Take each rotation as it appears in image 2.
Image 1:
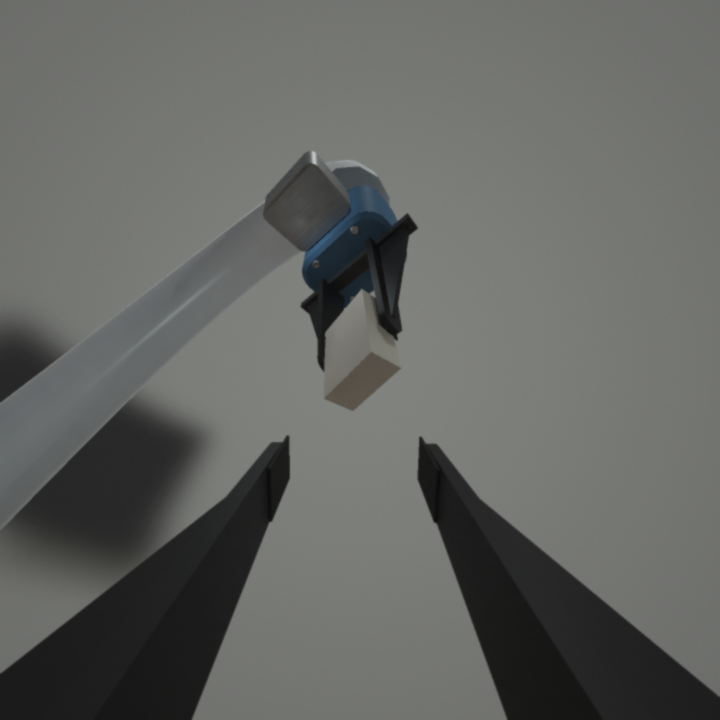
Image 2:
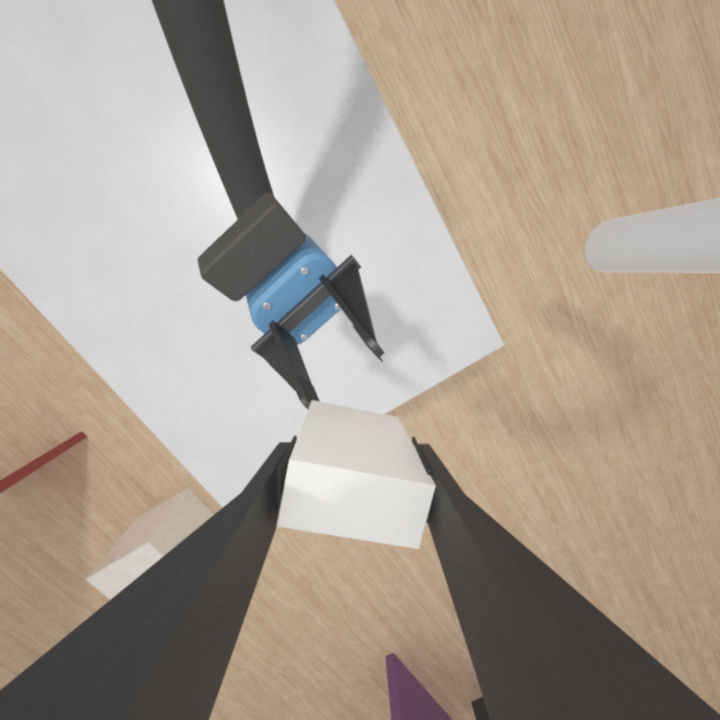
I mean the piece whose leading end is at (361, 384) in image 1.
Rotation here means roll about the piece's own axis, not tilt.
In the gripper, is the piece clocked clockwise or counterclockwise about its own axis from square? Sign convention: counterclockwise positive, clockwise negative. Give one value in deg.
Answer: -11
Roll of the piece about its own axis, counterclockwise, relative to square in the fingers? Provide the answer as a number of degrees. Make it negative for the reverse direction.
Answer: -11
